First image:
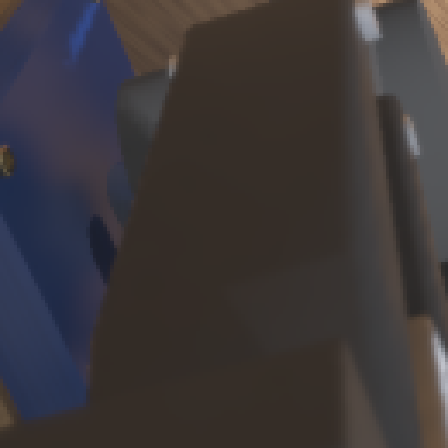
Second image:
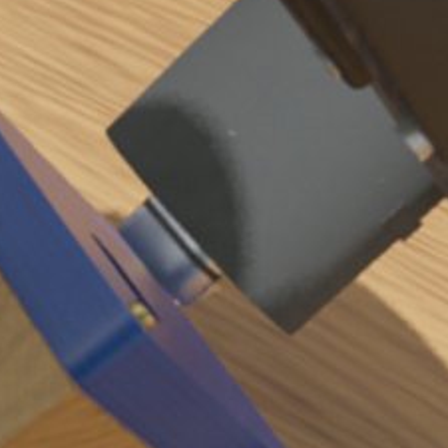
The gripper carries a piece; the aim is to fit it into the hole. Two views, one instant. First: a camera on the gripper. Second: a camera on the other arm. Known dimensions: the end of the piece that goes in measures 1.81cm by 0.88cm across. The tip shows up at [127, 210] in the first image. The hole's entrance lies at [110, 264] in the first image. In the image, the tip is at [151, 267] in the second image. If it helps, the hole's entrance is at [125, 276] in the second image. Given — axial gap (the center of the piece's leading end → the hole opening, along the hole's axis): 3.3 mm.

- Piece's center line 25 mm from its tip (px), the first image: [257, 175]
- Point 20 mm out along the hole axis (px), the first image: [221, 230]
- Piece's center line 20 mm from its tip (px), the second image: [249, 174]
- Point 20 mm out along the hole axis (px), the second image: [234, 189]
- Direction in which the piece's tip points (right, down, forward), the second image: [-0.68, 0.69, 0.27]
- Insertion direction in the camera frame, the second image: [-0.75, 0.63, 0.21]
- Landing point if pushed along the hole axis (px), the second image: [134, 281]
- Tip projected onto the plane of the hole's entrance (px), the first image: [110, 216]

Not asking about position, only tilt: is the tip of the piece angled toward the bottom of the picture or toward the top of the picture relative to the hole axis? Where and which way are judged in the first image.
Up

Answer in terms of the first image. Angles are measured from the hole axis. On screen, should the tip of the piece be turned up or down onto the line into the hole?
down

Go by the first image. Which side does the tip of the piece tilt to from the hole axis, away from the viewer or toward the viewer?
Away

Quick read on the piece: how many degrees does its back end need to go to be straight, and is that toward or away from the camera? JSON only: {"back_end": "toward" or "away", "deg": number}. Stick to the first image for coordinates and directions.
{"back_end": "away", "deg": 6}

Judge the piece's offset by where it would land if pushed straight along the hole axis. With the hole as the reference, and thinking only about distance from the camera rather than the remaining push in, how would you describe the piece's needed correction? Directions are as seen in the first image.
Closer to the camera

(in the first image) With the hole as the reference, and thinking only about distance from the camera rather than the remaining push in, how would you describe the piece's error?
Further from the camera than the target
